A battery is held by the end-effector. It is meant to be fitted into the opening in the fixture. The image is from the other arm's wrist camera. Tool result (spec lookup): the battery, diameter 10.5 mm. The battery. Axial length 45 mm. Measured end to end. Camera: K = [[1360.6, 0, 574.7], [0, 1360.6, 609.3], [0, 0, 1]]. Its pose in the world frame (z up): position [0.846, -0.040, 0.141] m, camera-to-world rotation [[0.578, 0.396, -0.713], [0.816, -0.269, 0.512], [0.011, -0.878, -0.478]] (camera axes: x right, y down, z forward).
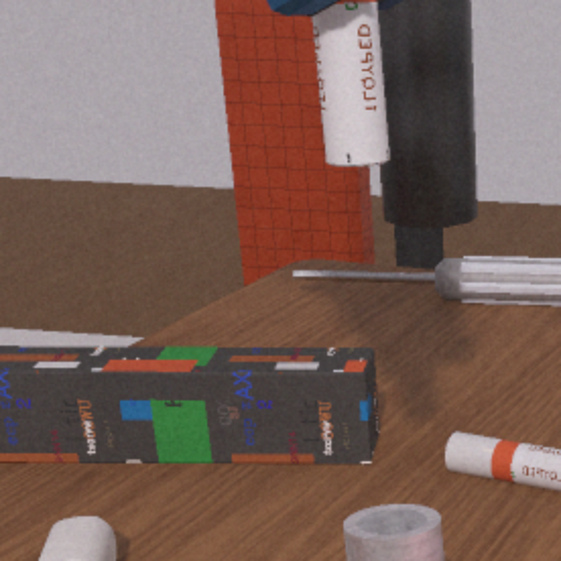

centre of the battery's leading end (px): (358, 162)
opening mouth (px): (392, 521)
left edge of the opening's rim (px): (357, 524)
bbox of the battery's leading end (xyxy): [328, 159, 388, 166]
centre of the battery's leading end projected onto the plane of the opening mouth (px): (392, 519)
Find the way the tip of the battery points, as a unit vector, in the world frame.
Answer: [0.07, 0.00, -1.00]
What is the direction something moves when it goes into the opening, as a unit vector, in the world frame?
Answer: [0.07, 0.00, -1.00]
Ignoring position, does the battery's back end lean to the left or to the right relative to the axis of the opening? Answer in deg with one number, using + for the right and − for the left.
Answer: 0
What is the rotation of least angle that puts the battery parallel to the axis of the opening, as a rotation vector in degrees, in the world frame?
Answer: [0, 0, 0]
